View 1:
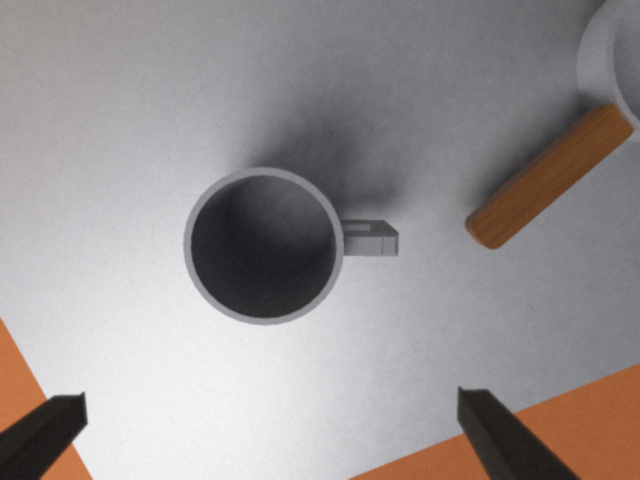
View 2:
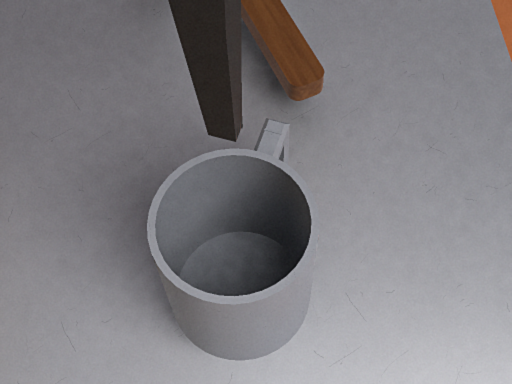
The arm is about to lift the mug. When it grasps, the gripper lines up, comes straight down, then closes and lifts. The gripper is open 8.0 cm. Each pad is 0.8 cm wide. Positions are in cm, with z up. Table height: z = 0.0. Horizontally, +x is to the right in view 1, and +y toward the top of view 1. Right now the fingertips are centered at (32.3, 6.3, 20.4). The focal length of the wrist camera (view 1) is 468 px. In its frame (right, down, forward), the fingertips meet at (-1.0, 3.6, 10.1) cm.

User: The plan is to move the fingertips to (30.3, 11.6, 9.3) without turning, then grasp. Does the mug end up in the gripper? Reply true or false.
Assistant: false

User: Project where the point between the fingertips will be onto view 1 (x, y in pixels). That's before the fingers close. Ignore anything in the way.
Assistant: (247, 160)

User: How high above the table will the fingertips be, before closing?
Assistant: 9.3 cm

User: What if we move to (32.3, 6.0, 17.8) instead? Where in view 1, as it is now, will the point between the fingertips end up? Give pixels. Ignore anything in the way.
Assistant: (281, 367)

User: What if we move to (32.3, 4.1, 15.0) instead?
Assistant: (288, 382)

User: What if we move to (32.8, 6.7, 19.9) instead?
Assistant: (295, 377)

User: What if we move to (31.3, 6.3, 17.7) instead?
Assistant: (244, 355)

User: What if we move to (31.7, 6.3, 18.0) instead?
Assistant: (257, 360)
